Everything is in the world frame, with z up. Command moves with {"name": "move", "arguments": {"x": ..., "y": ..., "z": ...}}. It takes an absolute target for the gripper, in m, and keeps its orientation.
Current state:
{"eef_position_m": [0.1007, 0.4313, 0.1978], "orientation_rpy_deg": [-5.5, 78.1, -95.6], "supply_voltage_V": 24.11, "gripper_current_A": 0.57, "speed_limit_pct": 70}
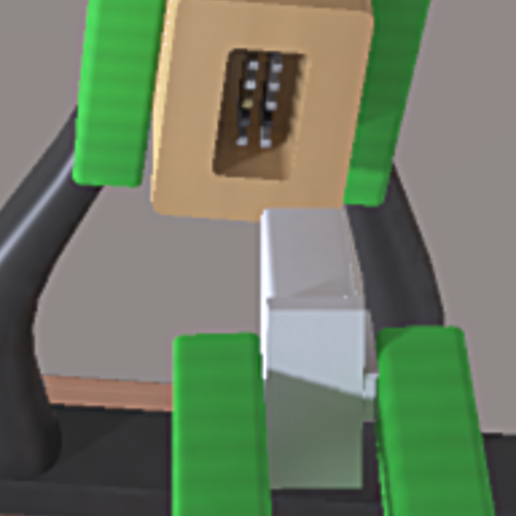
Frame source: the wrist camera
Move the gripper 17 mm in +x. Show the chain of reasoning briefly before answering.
Now at [0.1007, 0.4313, 0.1978]
Move by [0.0170, 0.0000, 0.0000]
x: 0.1007 + 0.0170 = 0.1177
y: 0.4313 + 0.0000 = 0.4313
z: 0.1978 + 0.0000 = 0.1978
So: {"name": "move", "arguments": {"x": 0.1177, "y": 0.4313, "z": 0.1978}}
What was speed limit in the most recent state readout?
70%
